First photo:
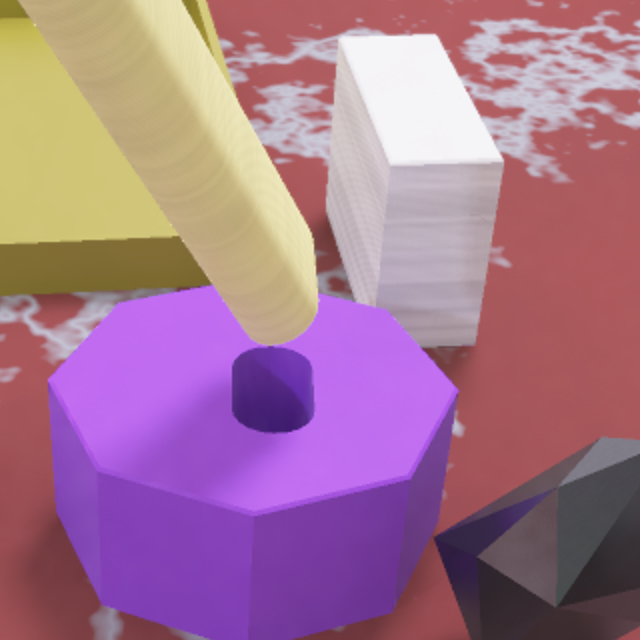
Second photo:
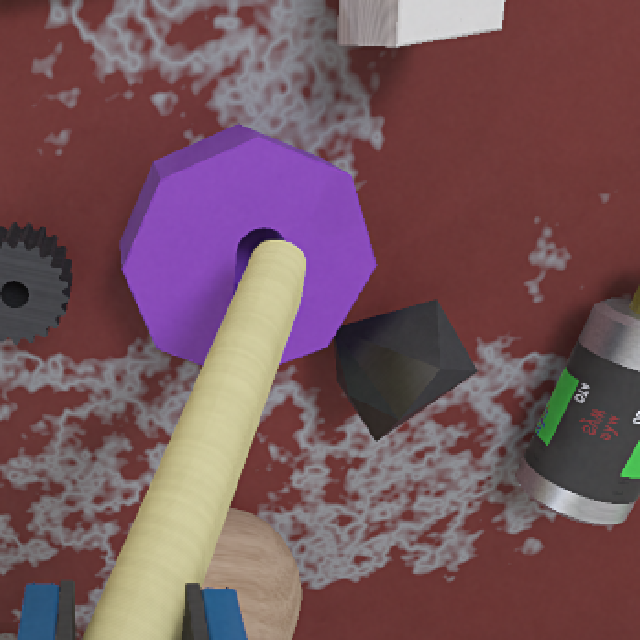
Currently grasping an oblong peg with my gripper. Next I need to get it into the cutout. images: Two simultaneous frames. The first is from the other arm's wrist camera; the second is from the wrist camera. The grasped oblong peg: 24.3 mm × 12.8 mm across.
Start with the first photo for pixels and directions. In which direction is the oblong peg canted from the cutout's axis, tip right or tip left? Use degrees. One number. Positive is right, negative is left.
22
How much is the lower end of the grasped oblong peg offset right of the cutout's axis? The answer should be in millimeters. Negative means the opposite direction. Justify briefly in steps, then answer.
Tip at (277, 281), cutout at (272, 388)
Gap along the axis ≈ 17.8 mm
Pushed straight in, it lands at (272, 374)
Its miss has a component of 0.9 px left
Scale that way ≈ 6.05 px/mm
Offset = 0.9 / 6.05 = 0.1 mm
Answer: -0.1
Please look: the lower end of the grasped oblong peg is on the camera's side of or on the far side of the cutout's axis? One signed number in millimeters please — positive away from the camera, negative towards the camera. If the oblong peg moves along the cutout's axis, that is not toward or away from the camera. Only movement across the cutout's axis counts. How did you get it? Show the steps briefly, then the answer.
The first photo: tip at (277, 281), cutout at (272, 388)
The second photo: tip at (276, 280), cutout at (259, 273)
Let g be the gap along the axis, d the offset away from the first photo's camera, and s the offset to the right in the first photo
s ≈ -0.1 mm
In the first photo it looks 16.9 mm out along the axis: 0.82 g + 0.57 d = 16.9
In the second photo it looks 3.6 mm out along the axis: 0.38 g - 0.74 d + 0.56 s = 3.6
Solving: g = 17.7 mm, d = 4.2 mm
Answer: 4.2
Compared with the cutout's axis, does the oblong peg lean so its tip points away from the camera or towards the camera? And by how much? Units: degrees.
Away, 24°
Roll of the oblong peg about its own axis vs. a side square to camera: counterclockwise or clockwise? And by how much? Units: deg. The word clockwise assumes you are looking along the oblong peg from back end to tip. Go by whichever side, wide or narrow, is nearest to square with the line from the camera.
Clockwise, 22°
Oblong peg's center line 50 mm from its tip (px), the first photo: (144, 66)
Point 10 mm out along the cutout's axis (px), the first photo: (275, 336)
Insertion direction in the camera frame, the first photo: [-0.02, 0.75, 0.66]
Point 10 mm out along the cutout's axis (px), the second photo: (267, 285)
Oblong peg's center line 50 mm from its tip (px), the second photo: (215, 435)
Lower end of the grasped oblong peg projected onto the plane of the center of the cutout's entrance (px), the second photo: (261, 258)
